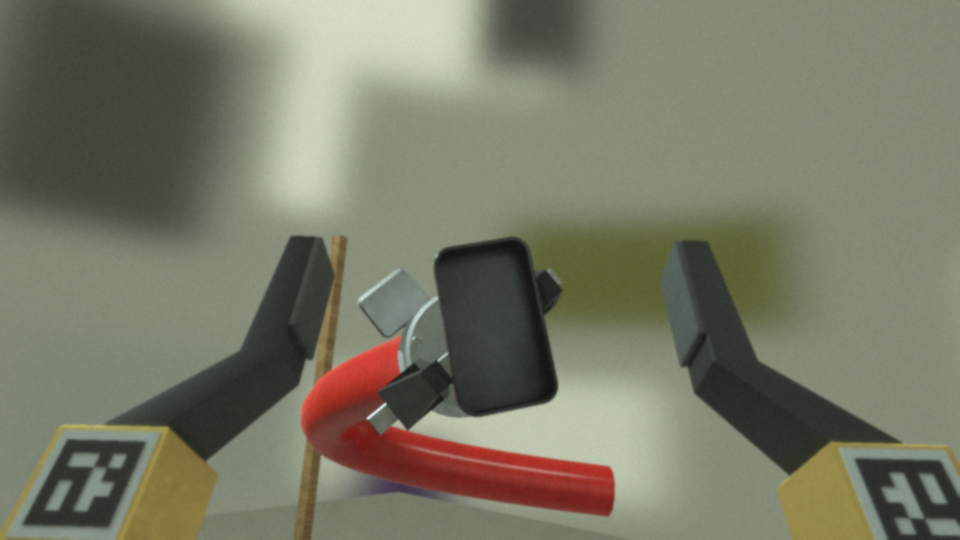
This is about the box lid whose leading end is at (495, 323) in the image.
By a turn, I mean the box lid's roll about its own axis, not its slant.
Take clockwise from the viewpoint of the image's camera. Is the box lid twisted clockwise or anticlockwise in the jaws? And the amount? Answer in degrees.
29° clockwise
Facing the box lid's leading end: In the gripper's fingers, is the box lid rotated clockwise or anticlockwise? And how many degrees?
29° clockwise
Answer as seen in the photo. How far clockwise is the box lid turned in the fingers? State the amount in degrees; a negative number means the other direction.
29
